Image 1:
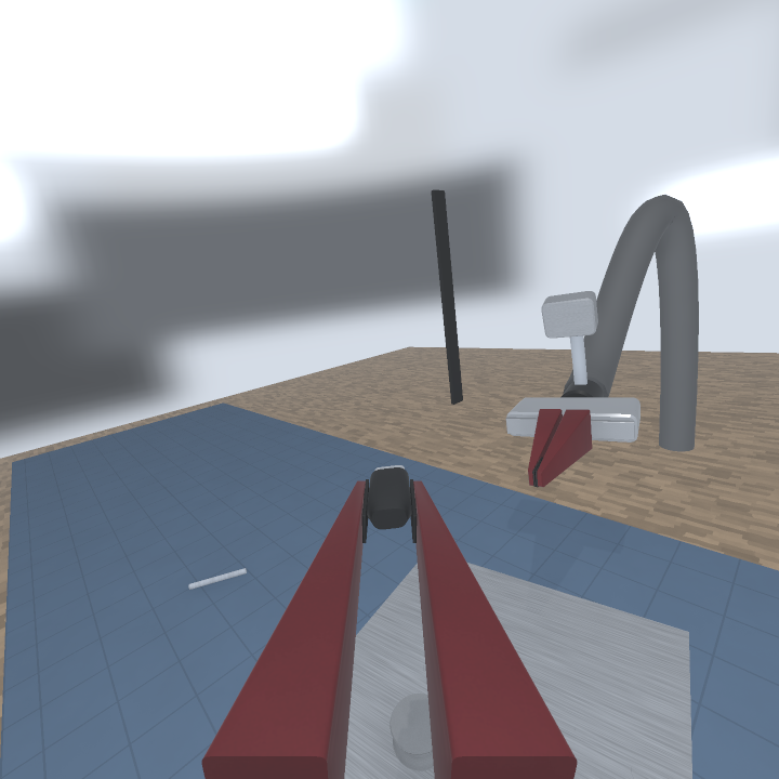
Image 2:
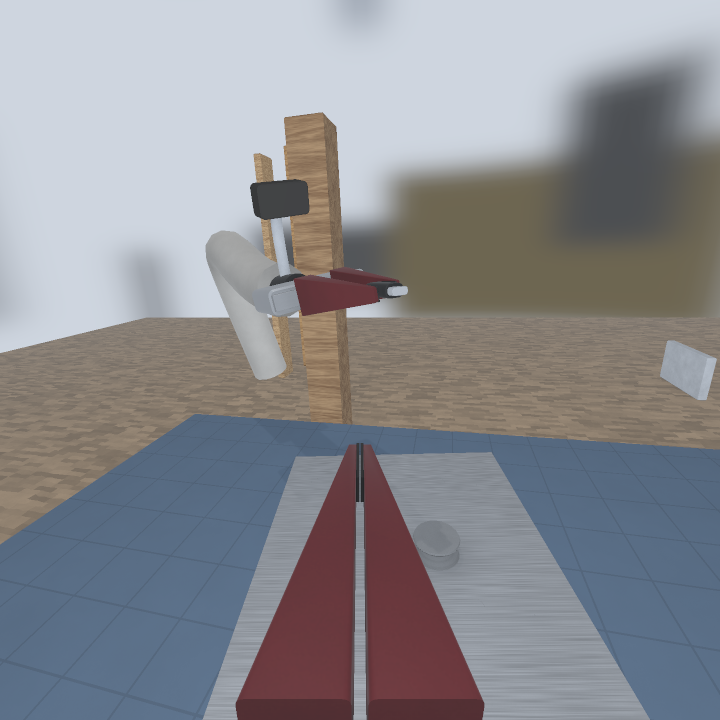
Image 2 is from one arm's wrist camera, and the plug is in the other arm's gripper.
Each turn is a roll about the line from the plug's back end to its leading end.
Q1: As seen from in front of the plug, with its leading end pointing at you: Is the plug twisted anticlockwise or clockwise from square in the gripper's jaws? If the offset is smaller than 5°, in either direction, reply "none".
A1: clockwise
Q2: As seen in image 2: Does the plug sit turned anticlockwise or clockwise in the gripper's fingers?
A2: clockwise
